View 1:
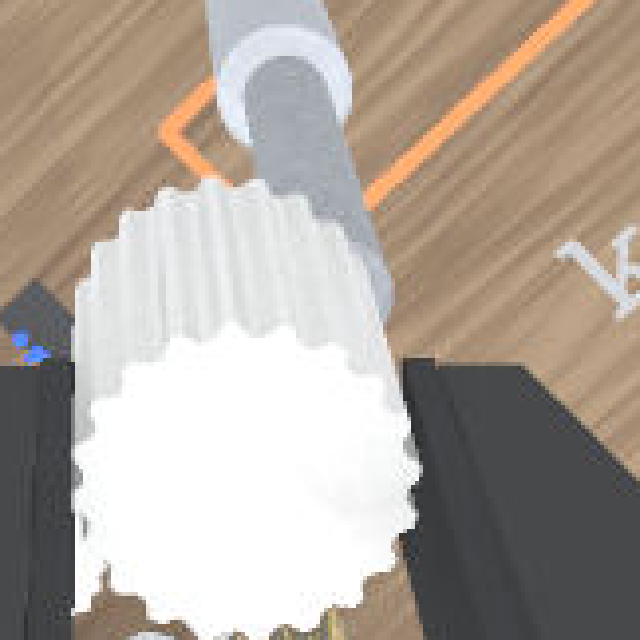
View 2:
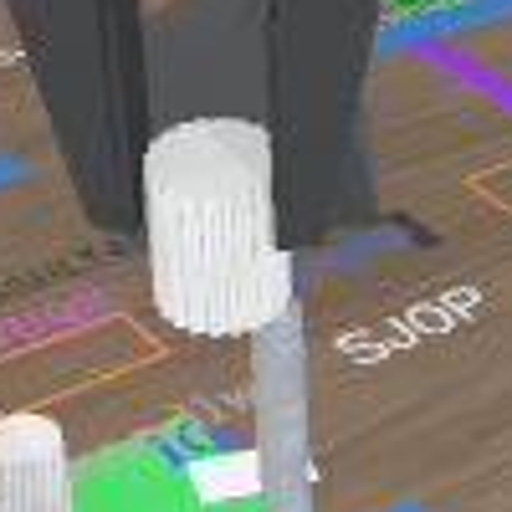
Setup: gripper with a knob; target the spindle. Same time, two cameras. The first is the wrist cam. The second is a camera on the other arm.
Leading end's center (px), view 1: (223, 318)
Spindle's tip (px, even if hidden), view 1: (336, 302)
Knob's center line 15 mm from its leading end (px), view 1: (236, 425)
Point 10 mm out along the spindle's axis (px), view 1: (349, 353)
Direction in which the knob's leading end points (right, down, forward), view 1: [0.02, -0.33, 0.94]
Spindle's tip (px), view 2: (274, 300)
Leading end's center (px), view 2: (222, 293)
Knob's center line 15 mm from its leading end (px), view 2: (216, 203)
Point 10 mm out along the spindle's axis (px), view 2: (271, 237)
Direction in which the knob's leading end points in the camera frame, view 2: [-0.01, 0.72, 0.69]
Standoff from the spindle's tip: 0.0010 m
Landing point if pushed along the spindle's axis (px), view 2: (223, 299)
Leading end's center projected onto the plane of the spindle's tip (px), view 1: (222, 313)

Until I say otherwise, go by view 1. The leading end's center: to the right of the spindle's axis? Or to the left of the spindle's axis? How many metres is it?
0.0069 m left

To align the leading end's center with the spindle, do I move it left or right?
Right

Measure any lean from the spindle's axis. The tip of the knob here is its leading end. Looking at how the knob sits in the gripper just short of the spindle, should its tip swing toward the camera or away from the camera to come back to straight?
Its tip should swing 5.7° away from the camera.

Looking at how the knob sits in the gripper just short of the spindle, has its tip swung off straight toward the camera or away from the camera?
Its tip has swung 5.7° toward the camera.

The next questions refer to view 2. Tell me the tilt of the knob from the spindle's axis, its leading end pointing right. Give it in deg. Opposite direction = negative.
0.0

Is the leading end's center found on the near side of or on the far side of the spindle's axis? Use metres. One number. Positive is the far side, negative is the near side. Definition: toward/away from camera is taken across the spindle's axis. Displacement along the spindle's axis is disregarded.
0.0010

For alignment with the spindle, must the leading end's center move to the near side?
Yes
